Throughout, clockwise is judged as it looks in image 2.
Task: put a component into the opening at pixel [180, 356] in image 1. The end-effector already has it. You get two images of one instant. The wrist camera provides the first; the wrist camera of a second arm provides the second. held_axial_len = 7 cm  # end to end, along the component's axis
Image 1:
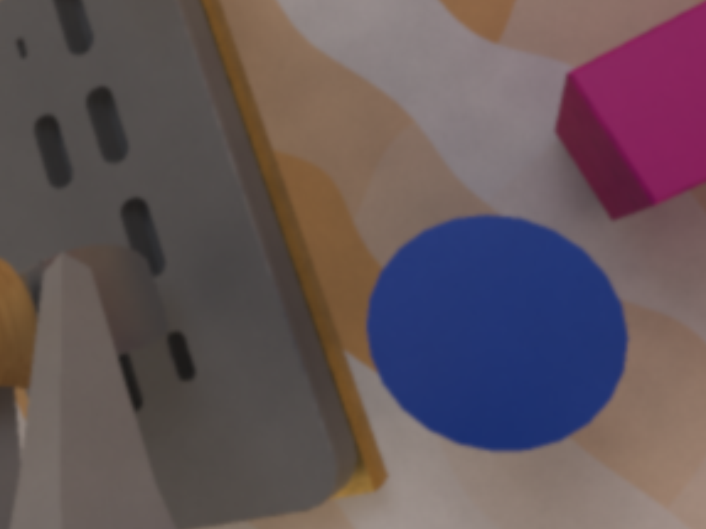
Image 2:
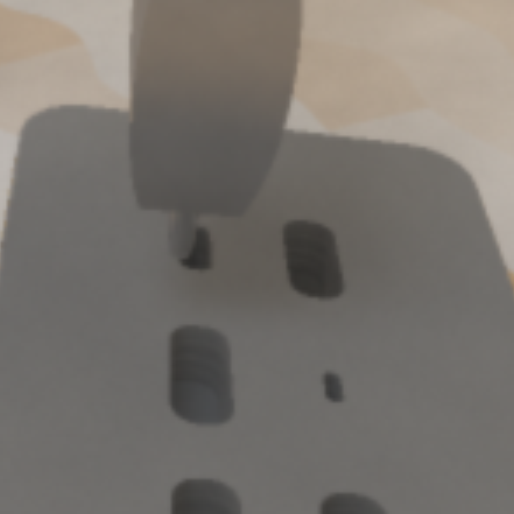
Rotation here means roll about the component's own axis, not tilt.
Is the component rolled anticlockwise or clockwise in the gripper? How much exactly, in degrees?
clockwise, 23°
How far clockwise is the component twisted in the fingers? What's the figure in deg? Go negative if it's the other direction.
23
